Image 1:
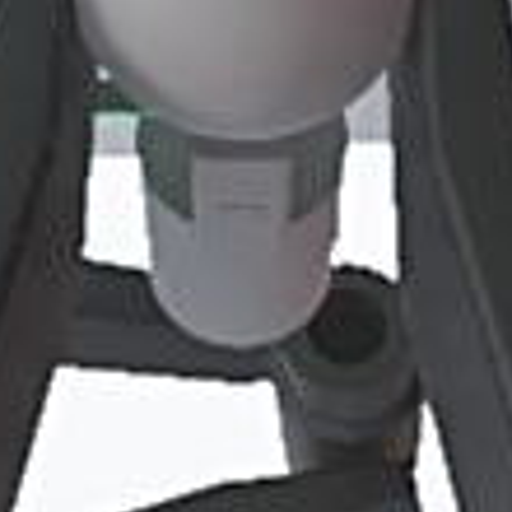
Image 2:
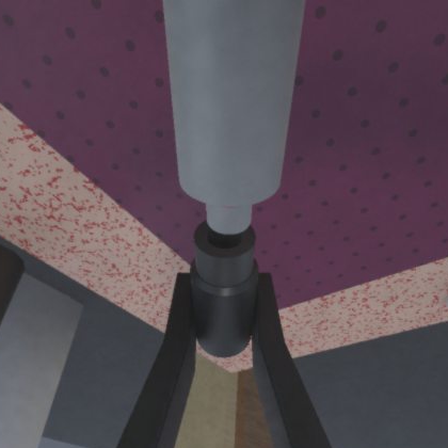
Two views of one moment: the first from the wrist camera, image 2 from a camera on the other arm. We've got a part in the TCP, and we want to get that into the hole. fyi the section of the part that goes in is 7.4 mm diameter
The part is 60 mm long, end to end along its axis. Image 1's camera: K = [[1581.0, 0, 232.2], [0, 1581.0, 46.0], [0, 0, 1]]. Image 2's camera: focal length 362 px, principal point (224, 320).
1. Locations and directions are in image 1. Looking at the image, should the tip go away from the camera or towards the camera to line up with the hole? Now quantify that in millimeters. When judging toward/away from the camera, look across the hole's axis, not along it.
0.3 mm away

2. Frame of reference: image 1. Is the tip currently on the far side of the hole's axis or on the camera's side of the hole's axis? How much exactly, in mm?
0.3 mm to the camera's side

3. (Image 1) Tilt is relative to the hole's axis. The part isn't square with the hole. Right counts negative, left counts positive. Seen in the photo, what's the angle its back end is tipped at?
-4°

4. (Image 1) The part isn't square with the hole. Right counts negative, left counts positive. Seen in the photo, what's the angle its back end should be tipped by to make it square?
4°

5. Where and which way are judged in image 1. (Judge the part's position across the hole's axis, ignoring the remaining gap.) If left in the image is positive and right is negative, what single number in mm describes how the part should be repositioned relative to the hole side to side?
-9.4 mm

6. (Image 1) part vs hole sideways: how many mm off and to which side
9.4 mm, left
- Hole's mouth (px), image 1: (347, 325)
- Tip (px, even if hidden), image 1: (239, 293)
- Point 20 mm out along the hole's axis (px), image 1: (344, 240)
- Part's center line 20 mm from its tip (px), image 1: (241, 196)
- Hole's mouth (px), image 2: (224, 235)
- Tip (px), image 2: (228, 221)
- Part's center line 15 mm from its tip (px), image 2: (231, 129)
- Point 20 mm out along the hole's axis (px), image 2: (225, 143)
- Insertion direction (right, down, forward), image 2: [-0.01, 0.58, 0.82]
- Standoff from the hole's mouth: 11.6 mm
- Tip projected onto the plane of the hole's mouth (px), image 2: (227, 268)
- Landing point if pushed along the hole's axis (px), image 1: (248, 339)
